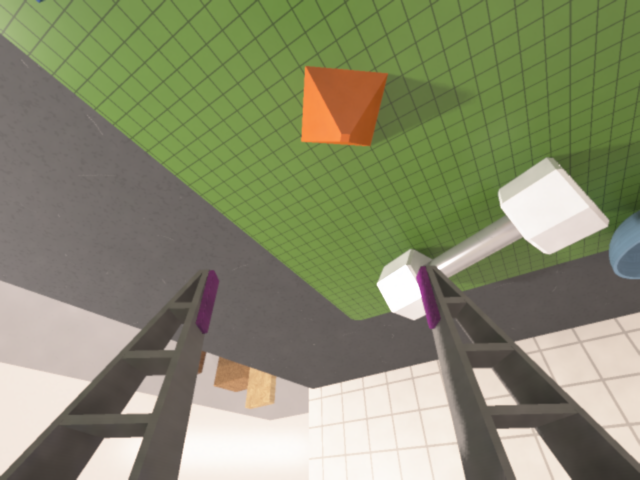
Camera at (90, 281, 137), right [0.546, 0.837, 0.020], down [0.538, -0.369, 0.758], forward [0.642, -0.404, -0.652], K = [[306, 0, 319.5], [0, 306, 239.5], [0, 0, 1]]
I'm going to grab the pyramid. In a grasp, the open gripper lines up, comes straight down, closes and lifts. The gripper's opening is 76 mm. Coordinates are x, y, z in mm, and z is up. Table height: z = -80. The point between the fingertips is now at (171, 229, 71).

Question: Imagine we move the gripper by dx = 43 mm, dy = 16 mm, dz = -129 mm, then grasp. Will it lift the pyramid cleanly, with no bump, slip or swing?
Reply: No

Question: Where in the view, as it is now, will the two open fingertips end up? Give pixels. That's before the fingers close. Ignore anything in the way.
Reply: (313, 147) and (418, 145)

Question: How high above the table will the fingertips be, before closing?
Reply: 22 mm

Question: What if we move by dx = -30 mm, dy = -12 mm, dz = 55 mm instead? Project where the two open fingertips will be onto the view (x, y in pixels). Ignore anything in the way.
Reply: (20, 442) and (373, 434)
